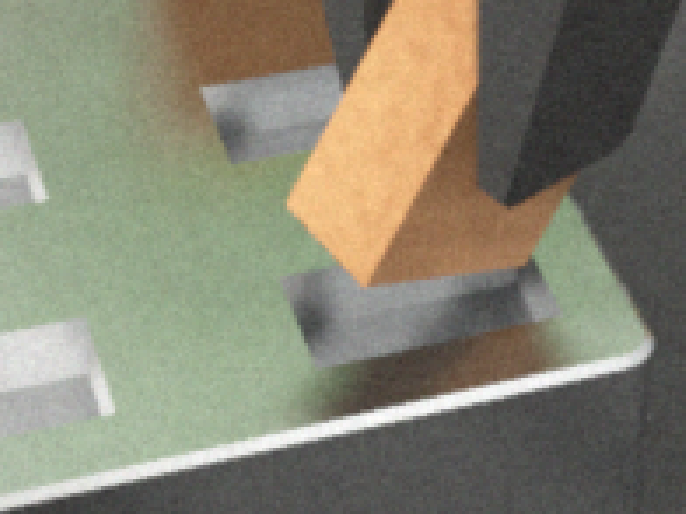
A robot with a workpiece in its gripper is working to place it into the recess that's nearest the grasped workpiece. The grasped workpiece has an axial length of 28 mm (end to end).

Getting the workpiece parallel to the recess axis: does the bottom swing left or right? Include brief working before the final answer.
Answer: Bottom at [406, 239]
10 mm back along its center line: [460, 141]
If it were straight, that would be at [406, 141]
The difference has a component of 53.7 px right
At about 12.5 px/mm, that's 53.7 / 12.5 = 4.3 mm
Its upper end leans asin(4.3 / 10) = 25° that way, so its bottom points left
Answer: Right
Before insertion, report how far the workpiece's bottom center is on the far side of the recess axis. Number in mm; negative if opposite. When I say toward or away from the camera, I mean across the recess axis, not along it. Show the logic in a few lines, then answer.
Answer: Bottom at [406, 239], recess at [420, 296]
Gap along the axis ≈ 6.3 mm
Pushed straight in, it lands at [406, 298]
Its miss has a component of 2.2 px to the near side
Scale that way ≈ 7.86 px/mm
Offset = 2.2 / 7.86 = 0.3 mm
Answer: -0.3
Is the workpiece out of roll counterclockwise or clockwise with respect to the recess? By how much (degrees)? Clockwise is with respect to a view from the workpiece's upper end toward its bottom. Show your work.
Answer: Across its bottom, its midline runs from [367, 199] to [445, 279]
Matched to the recess, that would run from [388, 200] to [425, 278]
So it's rolled about 23° counterclockwise
Answer: Counterclockwise, 23°
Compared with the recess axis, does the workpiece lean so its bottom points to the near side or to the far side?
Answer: Near side
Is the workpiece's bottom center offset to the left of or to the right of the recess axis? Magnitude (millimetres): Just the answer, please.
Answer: Left, 1.2 mm
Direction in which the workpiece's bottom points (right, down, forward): [-0.47, 0.83, 0.30]
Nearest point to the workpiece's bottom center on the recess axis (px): [421, 236]
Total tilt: 27°
